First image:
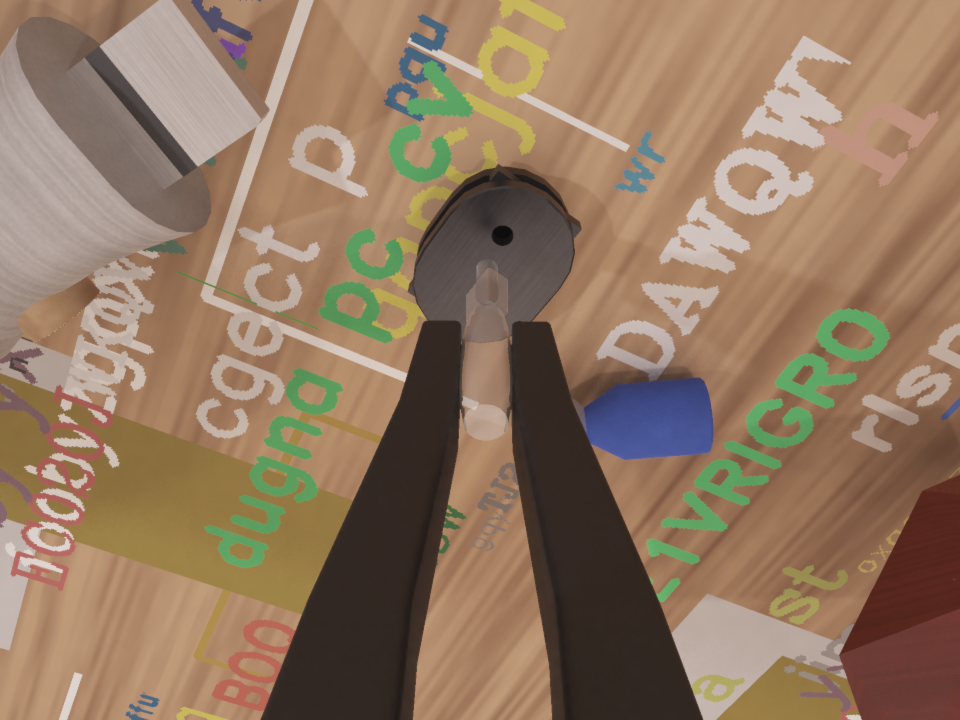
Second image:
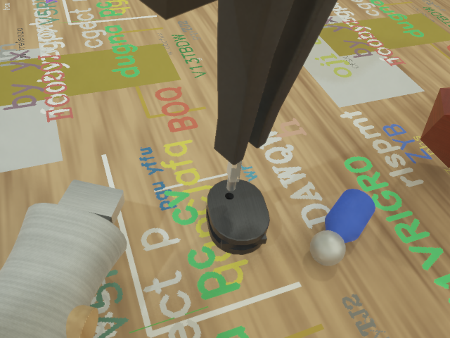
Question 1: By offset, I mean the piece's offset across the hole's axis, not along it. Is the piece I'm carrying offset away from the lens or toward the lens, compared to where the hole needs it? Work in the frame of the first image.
It's offset away from the lens.

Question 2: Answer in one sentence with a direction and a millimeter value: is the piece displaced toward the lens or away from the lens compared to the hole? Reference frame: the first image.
It is displaced 2.3 mm away from the lens.

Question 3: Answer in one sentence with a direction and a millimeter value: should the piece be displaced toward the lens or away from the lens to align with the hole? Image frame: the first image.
It should be displaced 2.3 mm toward the lens.

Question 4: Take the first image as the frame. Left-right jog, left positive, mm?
-3.1 mm

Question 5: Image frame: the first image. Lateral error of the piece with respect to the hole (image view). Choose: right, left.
Left

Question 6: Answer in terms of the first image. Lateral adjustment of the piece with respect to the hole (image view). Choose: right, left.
Right
